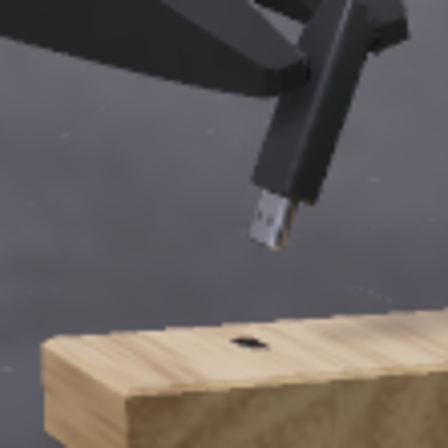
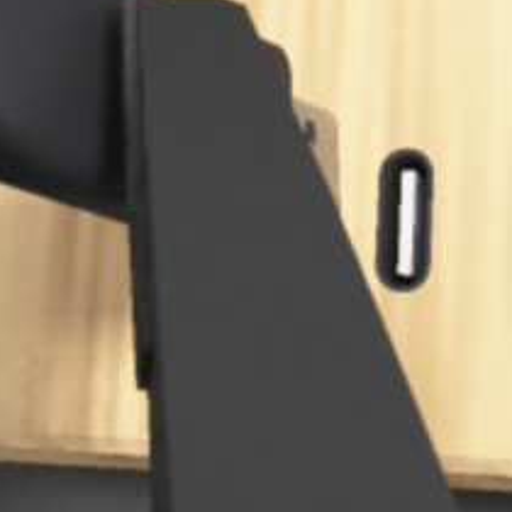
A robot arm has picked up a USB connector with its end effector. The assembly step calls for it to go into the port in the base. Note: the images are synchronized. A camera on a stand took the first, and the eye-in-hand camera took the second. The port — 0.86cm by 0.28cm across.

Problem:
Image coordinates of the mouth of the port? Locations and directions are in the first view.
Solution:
(250, 343)
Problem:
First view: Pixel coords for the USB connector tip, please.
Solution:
(264, 244)
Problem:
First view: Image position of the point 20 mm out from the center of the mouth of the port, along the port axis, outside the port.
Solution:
(247, 194)
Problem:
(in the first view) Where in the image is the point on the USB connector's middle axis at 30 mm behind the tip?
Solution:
(338, 30)
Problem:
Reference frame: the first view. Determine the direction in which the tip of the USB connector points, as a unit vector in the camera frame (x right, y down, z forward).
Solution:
[-0.33, 0.94, 0.01]
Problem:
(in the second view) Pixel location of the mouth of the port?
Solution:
(404, 219)
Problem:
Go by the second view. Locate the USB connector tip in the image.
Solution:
(324, 178)
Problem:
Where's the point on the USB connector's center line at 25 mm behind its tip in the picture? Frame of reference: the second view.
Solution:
(54, 73)
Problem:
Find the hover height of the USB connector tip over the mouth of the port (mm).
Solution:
13.1 mm
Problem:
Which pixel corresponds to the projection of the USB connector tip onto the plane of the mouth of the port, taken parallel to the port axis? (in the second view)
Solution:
(369, 221)
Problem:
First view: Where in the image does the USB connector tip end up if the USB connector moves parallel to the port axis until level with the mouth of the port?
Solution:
(266, 342)
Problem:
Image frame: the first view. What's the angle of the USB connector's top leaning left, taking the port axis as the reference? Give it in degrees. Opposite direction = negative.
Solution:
-20
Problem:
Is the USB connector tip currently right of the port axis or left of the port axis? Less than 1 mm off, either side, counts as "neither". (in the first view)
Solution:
Right
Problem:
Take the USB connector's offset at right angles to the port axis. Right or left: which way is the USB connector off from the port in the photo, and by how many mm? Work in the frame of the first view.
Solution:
Right, 2.1 mm
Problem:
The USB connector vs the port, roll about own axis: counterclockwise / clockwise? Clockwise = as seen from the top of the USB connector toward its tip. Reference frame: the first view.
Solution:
Counterclockwise
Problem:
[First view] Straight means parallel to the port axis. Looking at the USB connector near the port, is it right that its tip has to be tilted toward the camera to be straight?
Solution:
No
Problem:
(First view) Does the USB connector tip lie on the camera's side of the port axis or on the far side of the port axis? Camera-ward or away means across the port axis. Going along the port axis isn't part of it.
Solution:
Far side
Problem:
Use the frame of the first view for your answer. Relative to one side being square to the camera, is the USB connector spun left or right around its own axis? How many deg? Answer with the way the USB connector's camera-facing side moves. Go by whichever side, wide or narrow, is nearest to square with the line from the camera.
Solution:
Hard to tell from this view: probably between 2° right and 32° right. I'd look again from closer, or from another side.
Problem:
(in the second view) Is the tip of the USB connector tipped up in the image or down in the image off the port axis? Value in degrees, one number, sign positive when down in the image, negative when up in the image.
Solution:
3
